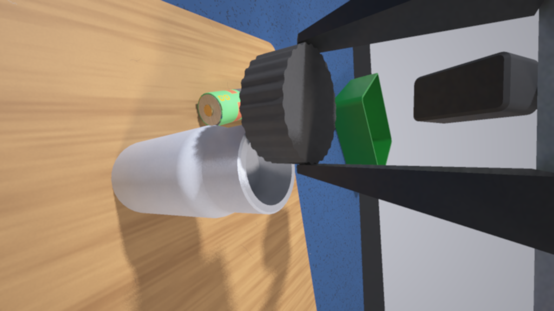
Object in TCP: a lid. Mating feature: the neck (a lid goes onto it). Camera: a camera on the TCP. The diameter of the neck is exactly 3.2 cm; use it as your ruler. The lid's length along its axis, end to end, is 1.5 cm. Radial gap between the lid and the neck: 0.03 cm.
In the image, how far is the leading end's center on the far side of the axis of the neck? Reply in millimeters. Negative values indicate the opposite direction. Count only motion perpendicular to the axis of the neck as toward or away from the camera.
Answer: 3.3
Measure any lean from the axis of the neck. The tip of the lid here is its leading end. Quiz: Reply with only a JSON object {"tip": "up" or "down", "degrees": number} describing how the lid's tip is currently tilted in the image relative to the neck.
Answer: {"tip": "up", "degrees": 6}
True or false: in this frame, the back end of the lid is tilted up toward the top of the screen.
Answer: False
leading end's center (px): (275,109)
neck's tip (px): (271,166)
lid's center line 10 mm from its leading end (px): (301,107)
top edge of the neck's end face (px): (264,122)
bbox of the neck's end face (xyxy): [240, 122, 294, 212]
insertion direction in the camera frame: [-0.82, 0.09, 0.57]
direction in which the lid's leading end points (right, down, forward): [-0.83, -0.01, 0.56]
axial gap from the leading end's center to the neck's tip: 3.1 mm
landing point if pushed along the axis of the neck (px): (268,111)
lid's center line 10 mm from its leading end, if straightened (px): (301,103)
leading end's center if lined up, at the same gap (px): (279,165)
